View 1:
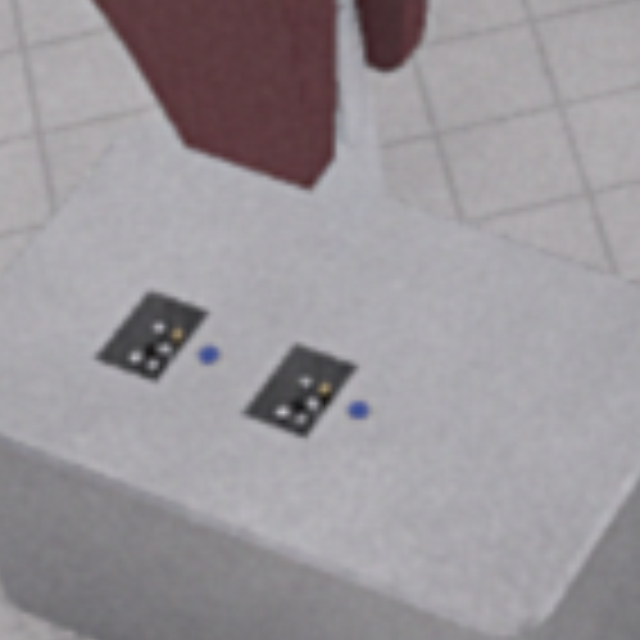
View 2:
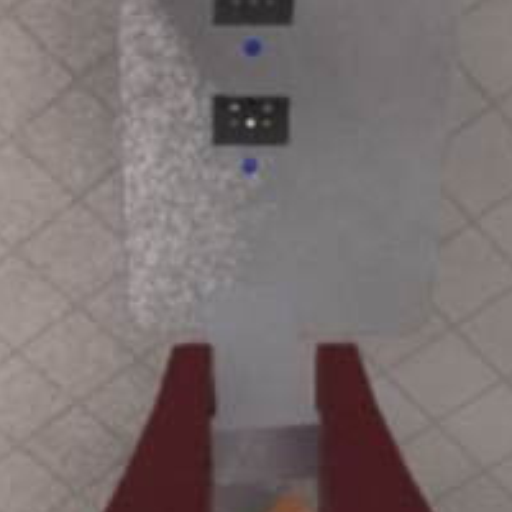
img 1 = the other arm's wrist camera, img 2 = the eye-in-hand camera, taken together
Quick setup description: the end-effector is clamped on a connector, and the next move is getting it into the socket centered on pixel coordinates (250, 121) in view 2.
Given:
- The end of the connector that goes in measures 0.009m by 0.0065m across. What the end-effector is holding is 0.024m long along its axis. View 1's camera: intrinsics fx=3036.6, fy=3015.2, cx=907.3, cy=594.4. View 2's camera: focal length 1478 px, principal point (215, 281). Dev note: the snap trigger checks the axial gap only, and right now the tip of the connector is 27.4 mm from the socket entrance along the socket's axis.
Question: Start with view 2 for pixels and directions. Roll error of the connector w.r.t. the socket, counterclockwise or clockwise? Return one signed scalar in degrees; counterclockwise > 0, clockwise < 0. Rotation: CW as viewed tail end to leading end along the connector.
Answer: +3
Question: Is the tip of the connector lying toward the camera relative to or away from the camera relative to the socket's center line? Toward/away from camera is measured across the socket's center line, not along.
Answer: away
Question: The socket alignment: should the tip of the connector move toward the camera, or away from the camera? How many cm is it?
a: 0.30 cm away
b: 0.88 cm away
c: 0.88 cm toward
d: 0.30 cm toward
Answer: c
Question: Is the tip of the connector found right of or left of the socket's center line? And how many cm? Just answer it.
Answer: 0.03 cm left
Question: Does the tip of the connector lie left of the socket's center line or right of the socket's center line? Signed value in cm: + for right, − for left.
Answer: -0.03
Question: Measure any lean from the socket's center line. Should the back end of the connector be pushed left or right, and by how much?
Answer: Left, 4°
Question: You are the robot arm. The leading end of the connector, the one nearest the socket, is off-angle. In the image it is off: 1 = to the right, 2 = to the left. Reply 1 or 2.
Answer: 2
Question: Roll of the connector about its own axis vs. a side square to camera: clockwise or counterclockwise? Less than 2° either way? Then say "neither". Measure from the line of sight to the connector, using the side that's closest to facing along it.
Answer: clockwise
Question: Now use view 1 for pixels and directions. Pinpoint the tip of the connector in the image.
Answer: (326, 219)
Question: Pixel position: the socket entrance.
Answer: (300, 390)
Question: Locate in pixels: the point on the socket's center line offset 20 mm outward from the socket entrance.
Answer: (256, 245)
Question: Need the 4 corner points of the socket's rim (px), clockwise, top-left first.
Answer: (295, 342), (359, 365), (305, 438), (240, 414)
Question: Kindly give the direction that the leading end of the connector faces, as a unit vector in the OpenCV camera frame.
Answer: [-0.01, 0.63, 0.78]
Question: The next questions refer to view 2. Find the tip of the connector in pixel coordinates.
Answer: (248, 310)
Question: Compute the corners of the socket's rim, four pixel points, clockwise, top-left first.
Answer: (212, 95), (290, 96), (288, 146), (212, 145)
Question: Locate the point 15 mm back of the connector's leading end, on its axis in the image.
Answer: (259, 396)
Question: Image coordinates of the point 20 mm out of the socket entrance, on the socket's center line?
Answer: (251, 207)
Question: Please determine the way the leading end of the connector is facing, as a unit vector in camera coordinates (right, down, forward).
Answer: [-0.06, -0.57, 0.82]
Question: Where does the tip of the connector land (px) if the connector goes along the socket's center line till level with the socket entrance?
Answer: (248, 182)
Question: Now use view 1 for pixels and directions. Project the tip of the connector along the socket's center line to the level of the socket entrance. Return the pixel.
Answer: (381, 421)
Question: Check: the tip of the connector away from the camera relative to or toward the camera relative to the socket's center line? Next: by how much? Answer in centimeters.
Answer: 0.61 cm toward
